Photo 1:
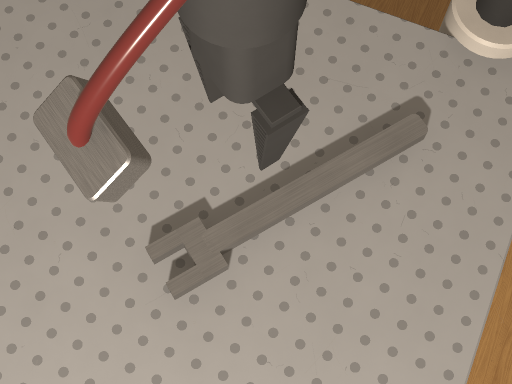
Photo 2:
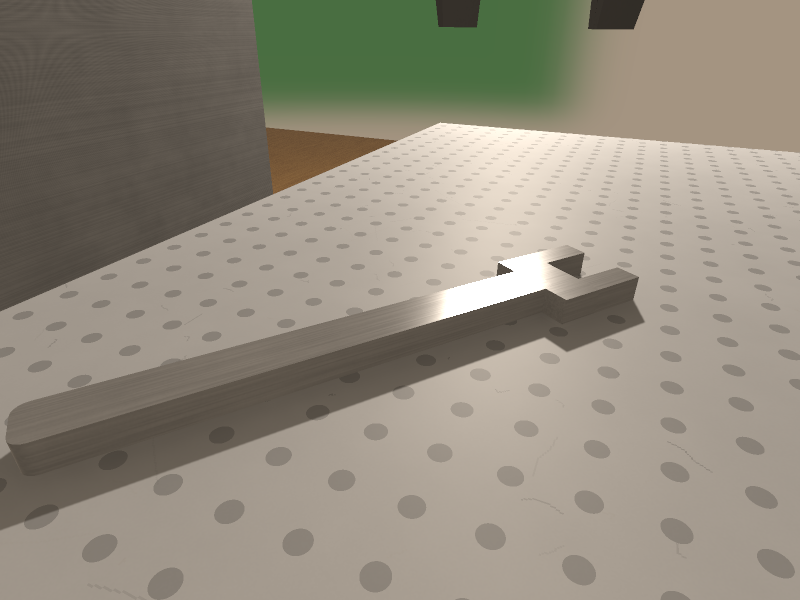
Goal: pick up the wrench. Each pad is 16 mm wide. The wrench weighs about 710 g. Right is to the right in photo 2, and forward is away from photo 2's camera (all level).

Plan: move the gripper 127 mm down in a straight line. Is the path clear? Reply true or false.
false
